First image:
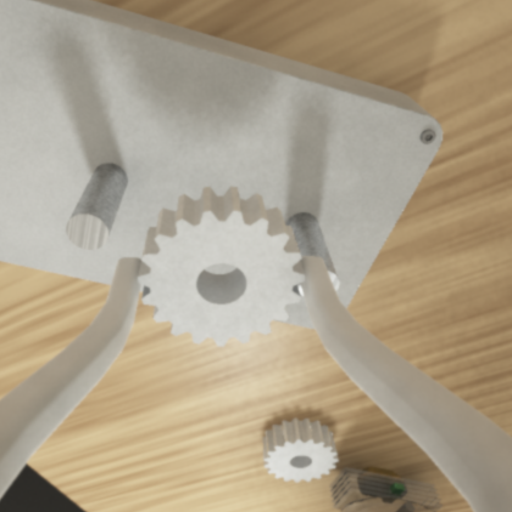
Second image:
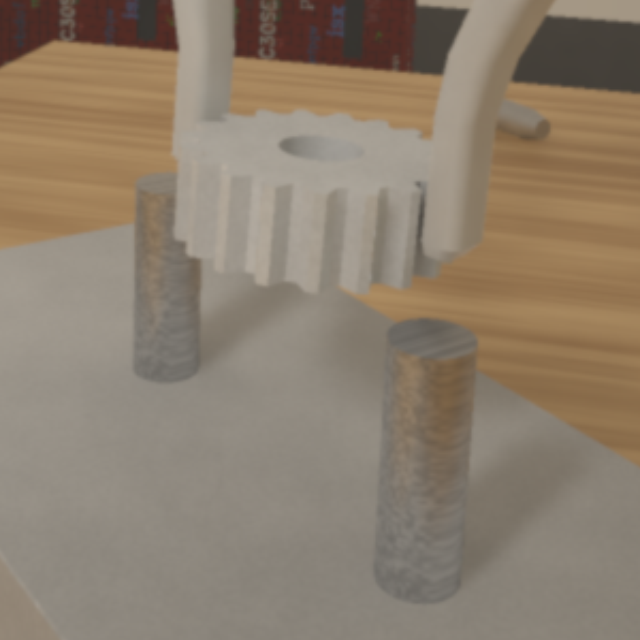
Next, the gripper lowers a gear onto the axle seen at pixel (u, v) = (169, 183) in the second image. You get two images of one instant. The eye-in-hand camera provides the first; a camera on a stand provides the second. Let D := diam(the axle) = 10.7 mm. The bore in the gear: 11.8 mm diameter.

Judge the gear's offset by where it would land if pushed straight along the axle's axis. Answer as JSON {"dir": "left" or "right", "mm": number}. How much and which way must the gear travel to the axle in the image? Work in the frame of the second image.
{"dir": "left", "mm": 21}

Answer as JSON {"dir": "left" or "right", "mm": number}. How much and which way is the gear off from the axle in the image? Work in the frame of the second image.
{"dir": "right", "mm": 21}

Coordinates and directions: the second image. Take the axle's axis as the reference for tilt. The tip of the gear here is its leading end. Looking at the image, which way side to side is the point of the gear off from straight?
Left

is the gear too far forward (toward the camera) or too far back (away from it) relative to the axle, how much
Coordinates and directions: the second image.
too far forward, 26 mm

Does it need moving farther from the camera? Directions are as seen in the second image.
Yes.

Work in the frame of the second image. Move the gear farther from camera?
Yes
